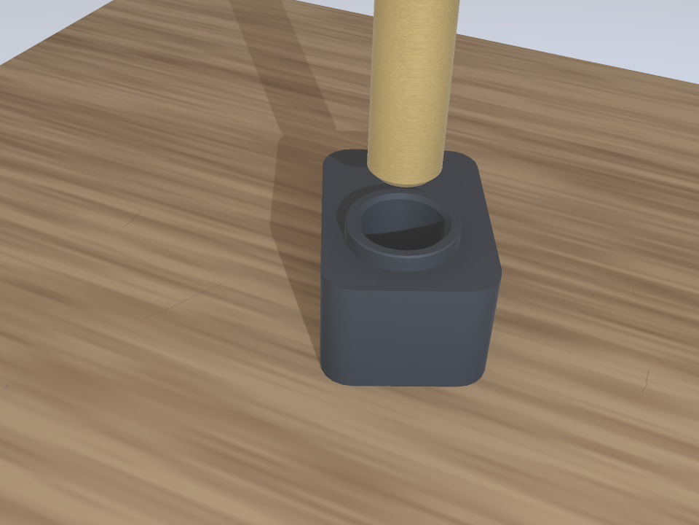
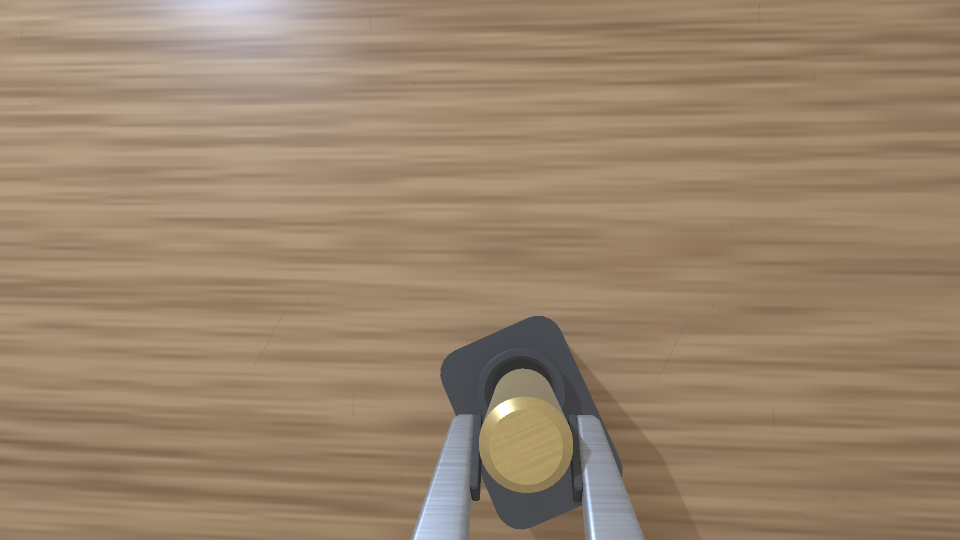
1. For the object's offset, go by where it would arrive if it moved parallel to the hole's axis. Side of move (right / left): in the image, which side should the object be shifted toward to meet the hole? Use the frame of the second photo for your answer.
Left

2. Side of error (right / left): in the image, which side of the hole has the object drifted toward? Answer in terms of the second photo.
Right
